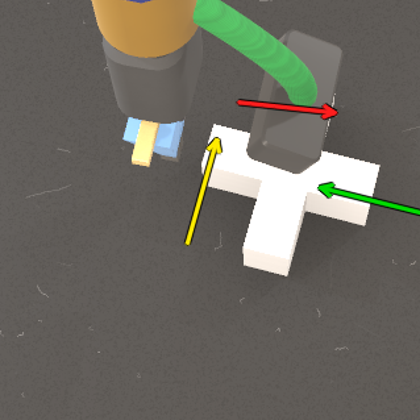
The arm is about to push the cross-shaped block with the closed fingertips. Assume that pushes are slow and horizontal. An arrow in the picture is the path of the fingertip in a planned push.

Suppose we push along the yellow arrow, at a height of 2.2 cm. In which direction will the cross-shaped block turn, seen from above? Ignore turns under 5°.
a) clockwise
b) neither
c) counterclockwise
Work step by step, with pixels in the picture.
The push goes from [187, 243] to [216, 140].
In the picture, it goes mostly up.
The center of mass is at [289, 175]. Projected to the push's height, it's at [290, 170].
The push's line passes left of the center of mass.
Pushing up, left of the center of mass, turns it clockwise.
Answer: a
